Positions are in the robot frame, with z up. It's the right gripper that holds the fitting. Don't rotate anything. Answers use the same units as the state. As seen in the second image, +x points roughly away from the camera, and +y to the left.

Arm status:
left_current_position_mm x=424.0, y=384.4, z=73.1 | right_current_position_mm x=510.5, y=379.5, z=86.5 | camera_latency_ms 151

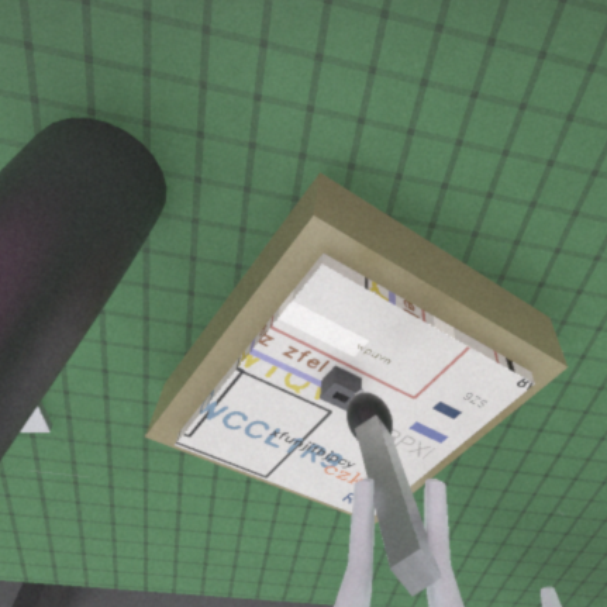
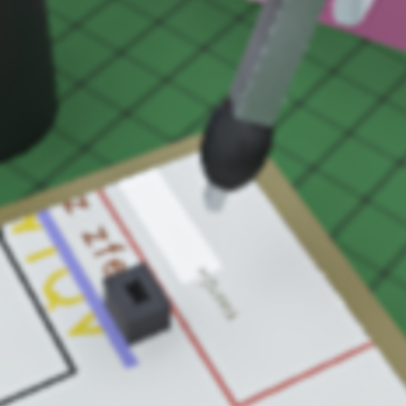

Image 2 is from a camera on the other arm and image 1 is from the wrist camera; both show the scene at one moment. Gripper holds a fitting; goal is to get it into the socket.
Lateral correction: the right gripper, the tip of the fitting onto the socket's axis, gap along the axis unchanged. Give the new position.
x=500.9, y=390.6, z=86.5
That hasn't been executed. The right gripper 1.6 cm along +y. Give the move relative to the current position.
x=0.0, y=16.0, z=0.0
